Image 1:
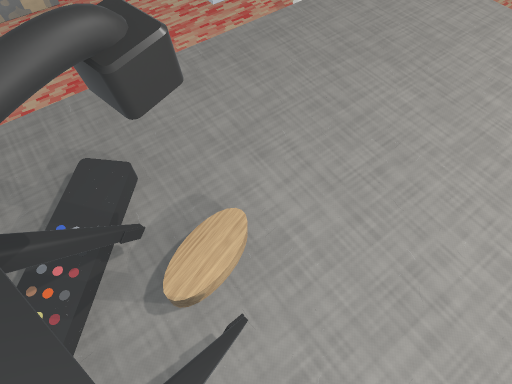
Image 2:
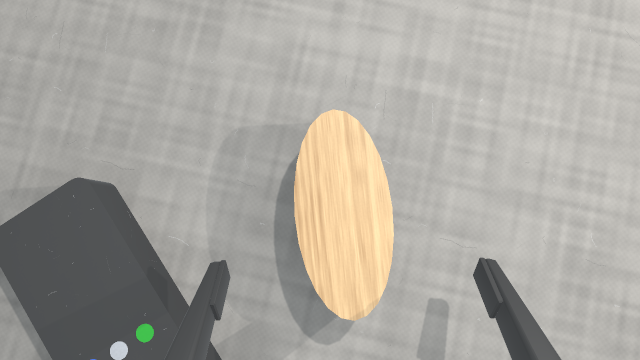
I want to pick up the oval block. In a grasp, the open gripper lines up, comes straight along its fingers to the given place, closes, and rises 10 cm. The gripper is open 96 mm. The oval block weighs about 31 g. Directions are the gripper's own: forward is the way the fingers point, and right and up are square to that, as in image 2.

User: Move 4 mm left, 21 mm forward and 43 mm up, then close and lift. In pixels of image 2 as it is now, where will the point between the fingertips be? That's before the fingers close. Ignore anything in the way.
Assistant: (341, 145)

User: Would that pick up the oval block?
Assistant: No.
